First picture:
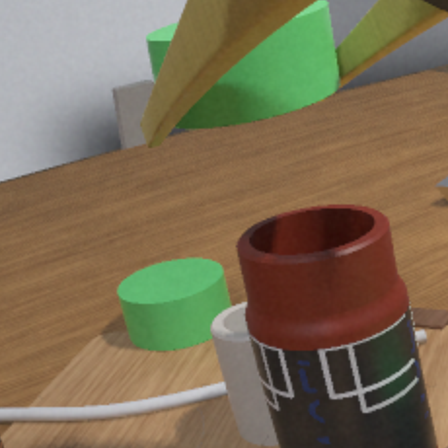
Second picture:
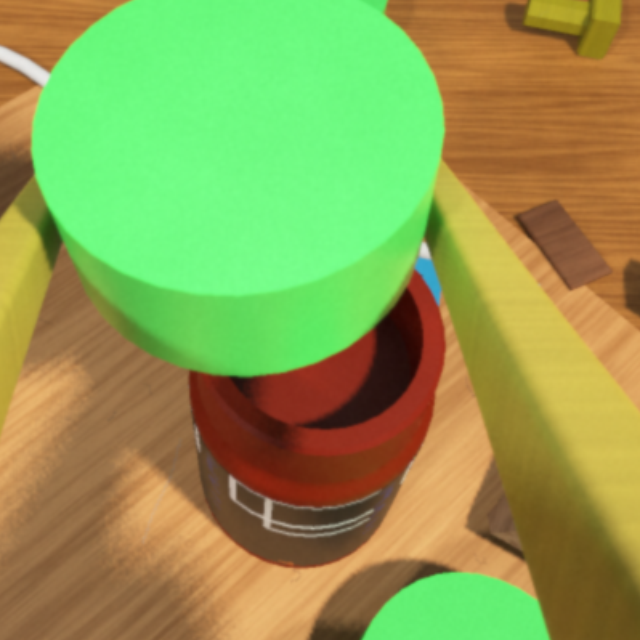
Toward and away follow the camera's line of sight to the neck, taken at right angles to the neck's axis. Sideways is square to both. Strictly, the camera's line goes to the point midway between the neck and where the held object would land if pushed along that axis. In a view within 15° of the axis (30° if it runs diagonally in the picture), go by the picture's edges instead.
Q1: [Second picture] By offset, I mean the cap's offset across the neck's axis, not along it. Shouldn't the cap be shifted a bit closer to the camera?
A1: No

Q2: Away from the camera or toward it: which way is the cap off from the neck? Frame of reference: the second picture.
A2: toward

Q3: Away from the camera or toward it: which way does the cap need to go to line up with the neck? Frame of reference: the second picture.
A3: away

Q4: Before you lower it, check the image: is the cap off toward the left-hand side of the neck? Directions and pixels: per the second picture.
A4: Yes

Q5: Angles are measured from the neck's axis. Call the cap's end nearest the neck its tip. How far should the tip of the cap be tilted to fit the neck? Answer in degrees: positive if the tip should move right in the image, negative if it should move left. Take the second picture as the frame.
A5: -3.2°
